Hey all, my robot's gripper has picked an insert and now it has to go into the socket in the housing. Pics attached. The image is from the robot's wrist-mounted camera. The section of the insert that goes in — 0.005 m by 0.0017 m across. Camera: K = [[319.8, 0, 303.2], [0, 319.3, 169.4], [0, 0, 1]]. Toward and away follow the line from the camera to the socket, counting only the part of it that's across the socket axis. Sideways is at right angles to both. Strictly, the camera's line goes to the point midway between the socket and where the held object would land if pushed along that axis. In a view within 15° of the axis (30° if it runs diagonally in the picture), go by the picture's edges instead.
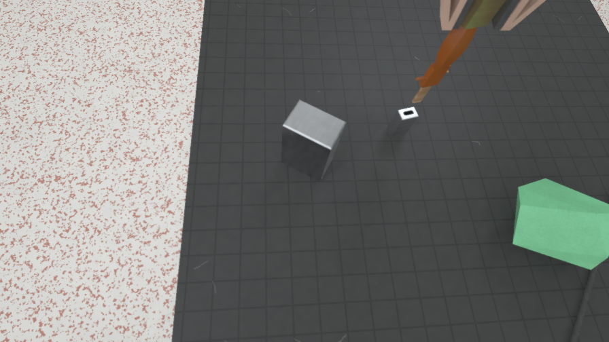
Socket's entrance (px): (408, 112)
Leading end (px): (416, 101)
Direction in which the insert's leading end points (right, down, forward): [-0.08, 0.40, 0.91]
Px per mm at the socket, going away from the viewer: 1.5
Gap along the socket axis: 1.08 cm
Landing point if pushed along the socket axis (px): (408, 113)
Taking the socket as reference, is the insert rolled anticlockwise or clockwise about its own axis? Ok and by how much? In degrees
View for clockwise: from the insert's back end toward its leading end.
Hard to tell from this view: somewhere between 14° clockwise and 18° anticlockwise. A closer look or another angle would help.
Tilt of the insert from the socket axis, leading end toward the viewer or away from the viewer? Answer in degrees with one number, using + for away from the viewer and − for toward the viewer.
0
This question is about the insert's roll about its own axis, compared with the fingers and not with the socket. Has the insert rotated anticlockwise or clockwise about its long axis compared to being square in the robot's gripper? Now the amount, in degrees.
Hard to tell from this view: probably between 2° clockwise and 29° anticlockwise. A closer look or another angle would help.
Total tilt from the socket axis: 0°
